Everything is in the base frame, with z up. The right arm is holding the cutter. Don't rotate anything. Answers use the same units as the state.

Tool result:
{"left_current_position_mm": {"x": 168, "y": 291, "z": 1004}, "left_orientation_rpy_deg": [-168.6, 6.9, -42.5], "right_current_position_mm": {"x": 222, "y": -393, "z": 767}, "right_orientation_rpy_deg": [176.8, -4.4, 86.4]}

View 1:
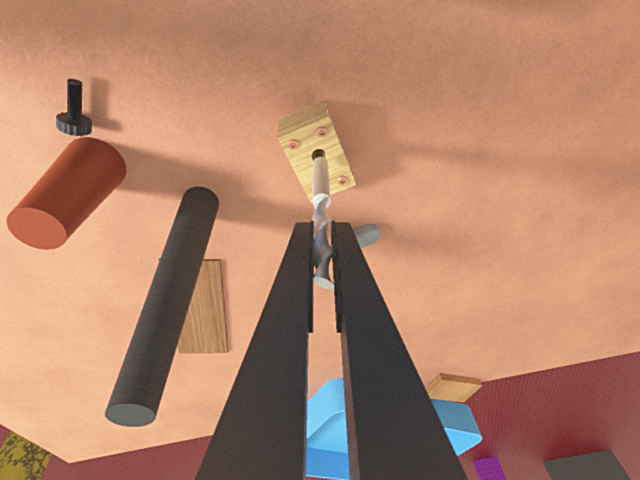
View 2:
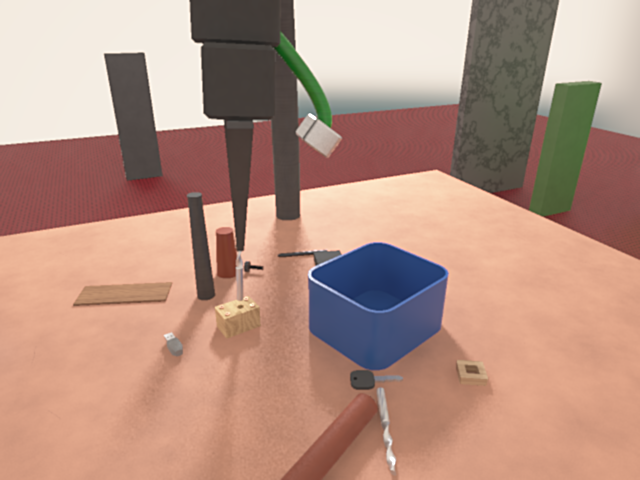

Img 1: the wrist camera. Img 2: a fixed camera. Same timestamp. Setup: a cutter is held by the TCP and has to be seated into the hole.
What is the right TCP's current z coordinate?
767
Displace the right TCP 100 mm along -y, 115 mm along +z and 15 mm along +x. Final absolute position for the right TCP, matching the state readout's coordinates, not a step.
{"x": 237, "y": -493, "z": 882}
